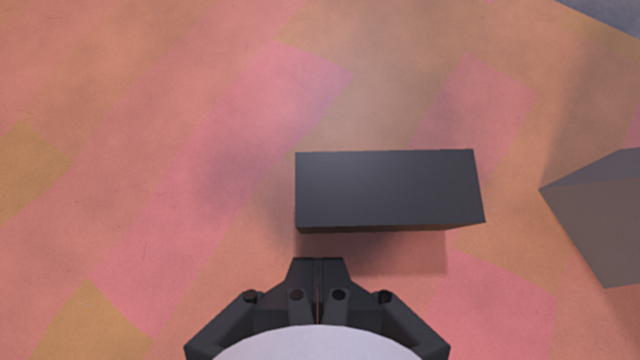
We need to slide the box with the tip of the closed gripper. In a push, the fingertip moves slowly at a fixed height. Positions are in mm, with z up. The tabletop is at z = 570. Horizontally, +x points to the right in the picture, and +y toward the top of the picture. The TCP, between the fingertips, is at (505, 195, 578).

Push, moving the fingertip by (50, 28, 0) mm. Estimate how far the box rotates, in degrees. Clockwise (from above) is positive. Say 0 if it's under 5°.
-12

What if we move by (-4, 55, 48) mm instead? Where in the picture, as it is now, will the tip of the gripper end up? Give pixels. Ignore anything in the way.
(305, 86)
